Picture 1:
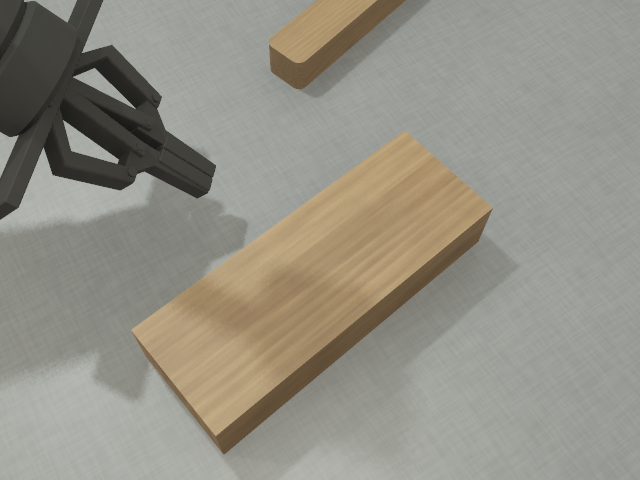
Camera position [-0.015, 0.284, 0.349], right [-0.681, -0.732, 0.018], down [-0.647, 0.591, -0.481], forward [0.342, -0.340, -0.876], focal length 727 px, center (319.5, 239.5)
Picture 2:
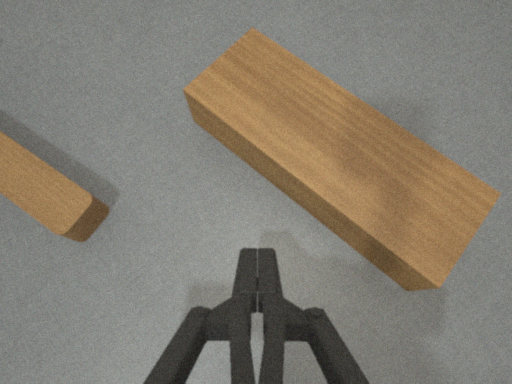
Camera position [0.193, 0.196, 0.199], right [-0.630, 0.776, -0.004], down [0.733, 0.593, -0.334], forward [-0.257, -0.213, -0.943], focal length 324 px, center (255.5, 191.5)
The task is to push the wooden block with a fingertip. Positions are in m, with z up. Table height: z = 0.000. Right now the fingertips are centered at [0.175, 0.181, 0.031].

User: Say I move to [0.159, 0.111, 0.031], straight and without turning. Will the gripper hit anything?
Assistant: No.

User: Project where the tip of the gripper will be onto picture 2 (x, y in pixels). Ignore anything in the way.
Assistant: [179, 157]

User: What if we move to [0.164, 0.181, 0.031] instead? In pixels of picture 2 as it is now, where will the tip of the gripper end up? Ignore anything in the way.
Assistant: [270, 240]

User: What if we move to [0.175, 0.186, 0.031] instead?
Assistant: [265, 263]

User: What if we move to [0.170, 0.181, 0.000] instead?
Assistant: [262, 258]

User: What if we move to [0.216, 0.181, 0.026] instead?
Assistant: [205, 323]
